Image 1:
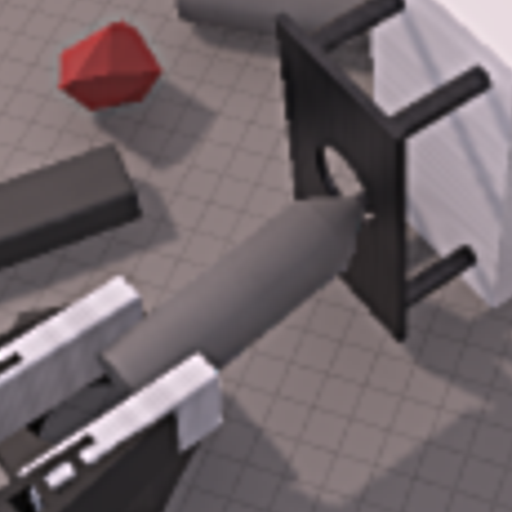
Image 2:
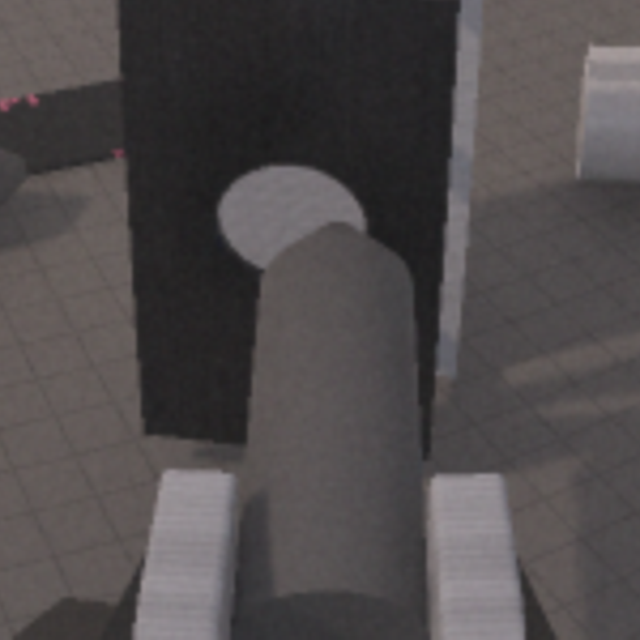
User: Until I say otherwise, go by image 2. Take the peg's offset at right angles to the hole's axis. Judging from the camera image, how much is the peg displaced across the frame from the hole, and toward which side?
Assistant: 5.2 mm toward the right

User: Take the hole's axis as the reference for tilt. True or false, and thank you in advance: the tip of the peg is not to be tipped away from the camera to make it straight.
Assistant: False

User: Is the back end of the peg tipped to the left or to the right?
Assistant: right

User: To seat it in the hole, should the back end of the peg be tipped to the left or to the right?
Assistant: left

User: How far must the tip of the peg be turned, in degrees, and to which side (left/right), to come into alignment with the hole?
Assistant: 6 degrees, right
